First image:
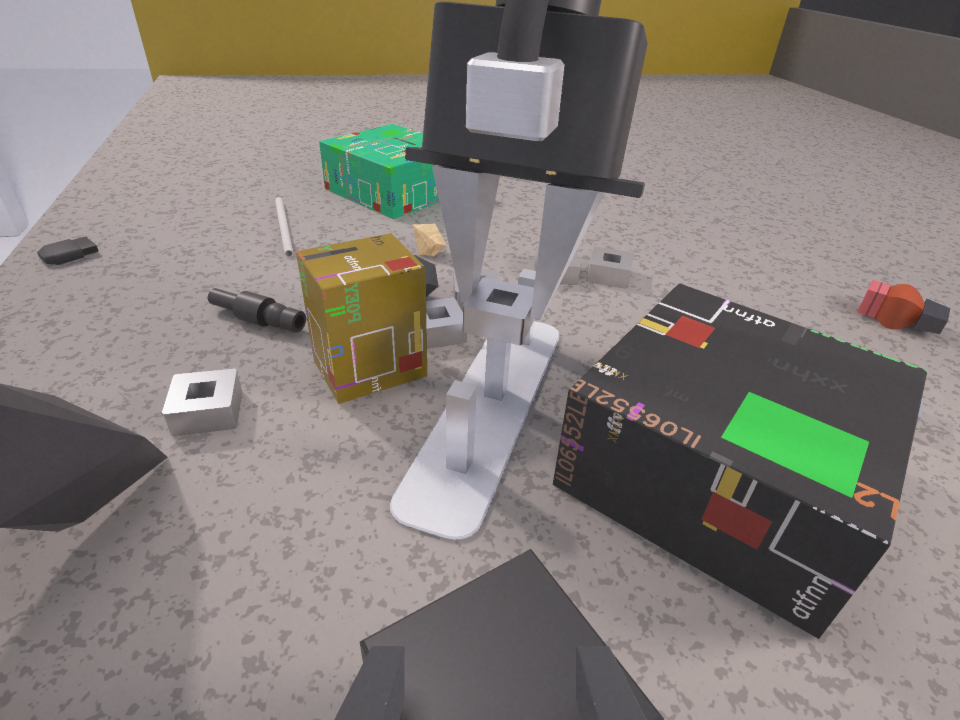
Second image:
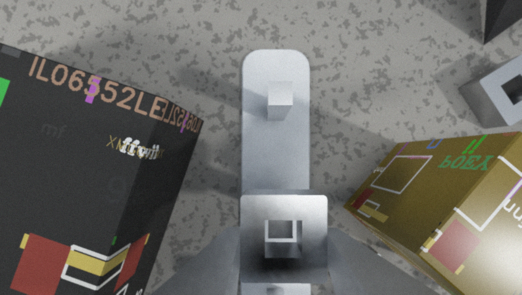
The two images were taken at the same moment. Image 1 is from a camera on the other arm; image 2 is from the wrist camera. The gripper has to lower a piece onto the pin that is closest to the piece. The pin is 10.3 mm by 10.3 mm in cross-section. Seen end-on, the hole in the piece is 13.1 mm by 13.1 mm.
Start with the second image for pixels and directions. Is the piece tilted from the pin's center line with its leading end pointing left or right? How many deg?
0 deg

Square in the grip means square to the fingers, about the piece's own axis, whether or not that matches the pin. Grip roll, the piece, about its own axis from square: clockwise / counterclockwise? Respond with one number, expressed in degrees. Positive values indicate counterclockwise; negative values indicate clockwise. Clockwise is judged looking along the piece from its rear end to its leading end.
0

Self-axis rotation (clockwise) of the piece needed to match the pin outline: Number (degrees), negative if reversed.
0

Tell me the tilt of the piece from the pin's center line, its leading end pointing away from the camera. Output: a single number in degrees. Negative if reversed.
0
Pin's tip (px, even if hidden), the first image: [500, 323]
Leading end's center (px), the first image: [500, 323]
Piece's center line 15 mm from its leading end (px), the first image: [502, 297]
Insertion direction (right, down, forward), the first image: [-0.05, 0.80, 0.60]
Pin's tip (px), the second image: [280, 225]
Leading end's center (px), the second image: [280, 226]
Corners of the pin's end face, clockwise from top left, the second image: [268, 213], [292, 213], [292, 238], [268, 238]
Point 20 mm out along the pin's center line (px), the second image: [284, 243]
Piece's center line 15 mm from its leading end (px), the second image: [283, 238]
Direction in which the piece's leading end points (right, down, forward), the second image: [0.01, 0.04, 1.00]
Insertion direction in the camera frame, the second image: [0.01, 0.04, 1.00]
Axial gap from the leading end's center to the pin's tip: 0.1 mm
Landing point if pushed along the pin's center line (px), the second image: [280, 225]
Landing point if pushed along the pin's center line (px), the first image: [500, 323]

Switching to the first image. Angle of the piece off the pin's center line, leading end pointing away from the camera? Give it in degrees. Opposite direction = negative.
0
